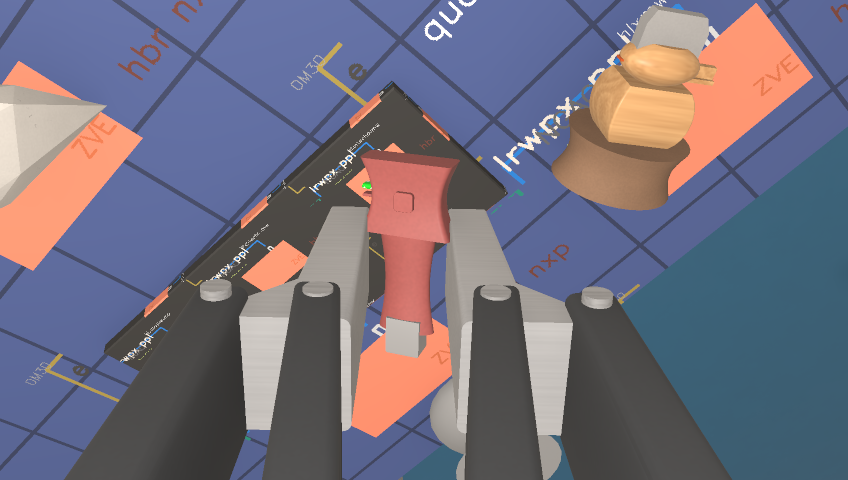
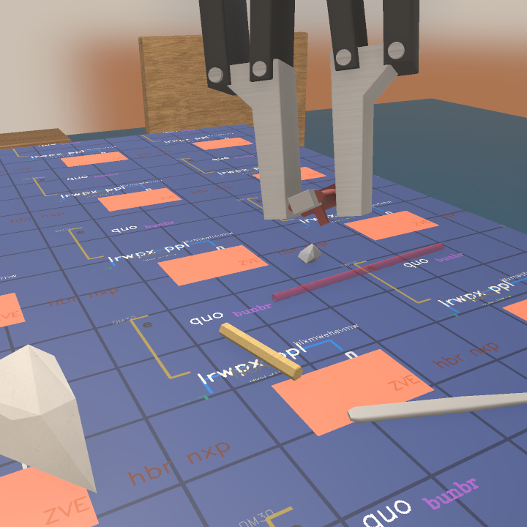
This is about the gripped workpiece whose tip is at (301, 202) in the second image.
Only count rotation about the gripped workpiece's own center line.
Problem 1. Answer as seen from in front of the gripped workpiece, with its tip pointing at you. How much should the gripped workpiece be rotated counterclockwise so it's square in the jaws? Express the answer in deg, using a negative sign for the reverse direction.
-20

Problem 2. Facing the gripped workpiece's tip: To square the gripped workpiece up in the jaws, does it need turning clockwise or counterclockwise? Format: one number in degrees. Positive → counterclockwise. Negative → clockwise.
-20

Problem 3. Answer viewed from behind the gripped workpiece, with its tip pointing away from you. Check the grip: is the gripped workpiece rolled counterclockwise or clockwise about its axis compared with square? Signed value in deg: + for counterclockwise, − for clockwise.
-20
